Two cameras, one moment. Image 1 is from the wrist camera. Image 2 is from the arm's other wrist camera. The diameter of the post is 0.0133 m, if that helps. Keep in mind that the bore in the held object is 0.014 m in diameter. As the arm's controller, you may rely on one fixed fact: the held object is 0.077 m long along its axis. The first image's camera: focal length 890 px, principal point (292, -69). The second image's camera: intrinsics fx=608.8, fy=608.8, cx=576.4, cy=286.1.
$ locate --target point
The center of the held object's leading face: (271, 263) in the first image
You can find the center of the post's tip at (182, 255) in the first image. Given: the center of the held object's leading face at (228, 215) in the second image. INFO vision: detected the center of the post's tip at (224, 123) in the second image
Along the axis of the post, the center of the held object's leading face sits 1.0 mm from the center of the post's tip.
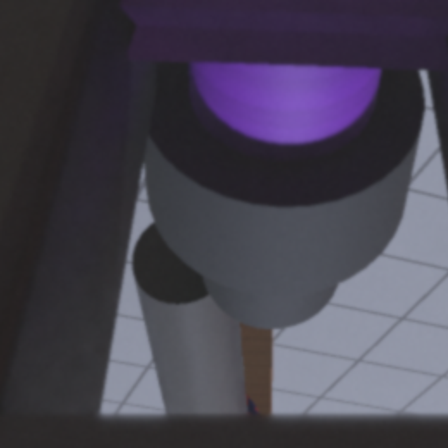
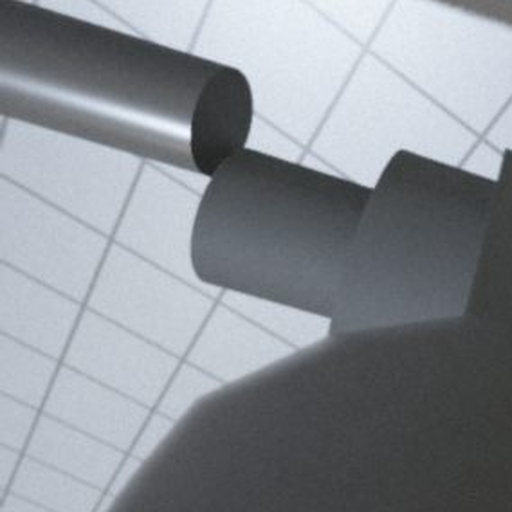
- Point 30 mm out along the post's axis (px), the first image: (159, 111)
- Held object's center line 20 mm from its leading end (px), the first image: (277, 165)
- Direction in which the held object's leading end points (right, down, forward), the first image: [-0.05, 0.79, 0.61]
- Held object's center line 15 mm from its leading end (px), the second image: (346, 251)
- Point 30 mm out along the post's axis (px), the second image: (469, 198)
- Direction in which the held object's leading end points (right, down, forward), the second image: [-0.94, -0.30, -0.17]
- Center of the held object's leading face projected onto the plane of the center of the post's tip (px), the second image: (220, 213)
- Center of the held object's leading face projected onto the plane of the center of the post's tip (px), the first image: (271, 267)

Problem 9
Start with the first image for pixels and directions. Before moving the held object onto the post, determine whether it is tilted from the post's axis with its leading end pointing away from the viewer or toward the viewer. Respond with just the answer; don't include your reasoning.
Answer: Toward

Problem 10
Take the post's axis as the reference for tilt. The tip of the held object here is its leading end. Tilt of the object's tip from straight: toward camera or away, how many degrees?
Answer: Toward, 2°

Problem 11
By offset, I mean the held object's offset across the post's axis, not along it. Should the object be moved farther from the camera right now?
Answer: Yes

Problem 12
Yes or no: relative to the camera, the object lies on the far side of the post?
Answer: No
